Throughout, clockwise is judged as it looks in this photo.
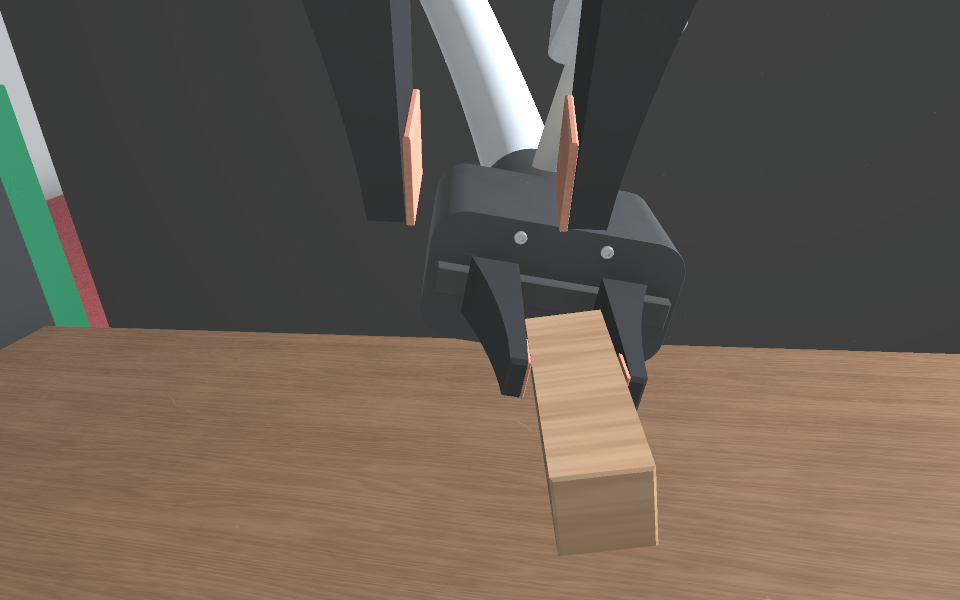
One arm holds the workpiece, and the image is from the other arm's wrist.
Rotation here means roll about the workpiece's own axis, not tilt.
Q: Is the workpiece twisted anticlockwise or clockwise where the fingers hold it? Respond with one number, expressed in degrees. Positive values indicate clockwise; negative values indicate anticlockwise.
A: -18
